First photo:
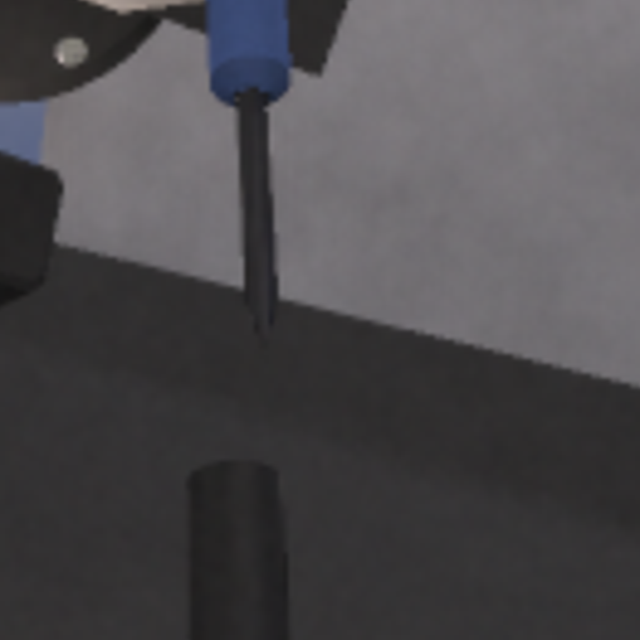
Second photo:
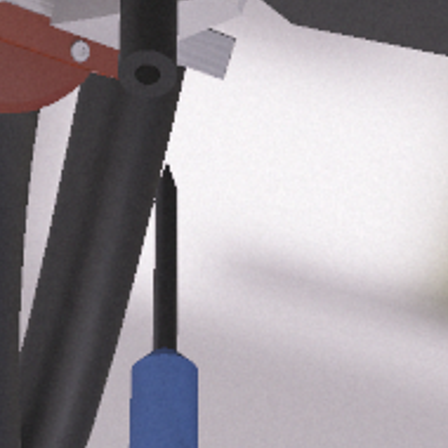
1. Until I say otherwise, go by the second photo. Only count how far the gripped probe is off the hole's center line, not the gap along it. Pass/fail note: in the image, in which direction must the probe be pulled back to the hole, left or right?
Left
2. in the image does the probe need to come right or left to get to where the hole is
left
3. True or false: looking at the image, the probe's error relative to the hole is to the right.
True
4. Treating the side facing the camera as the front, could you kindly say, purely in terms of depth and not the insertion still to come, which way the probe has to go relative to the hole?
Toward the front
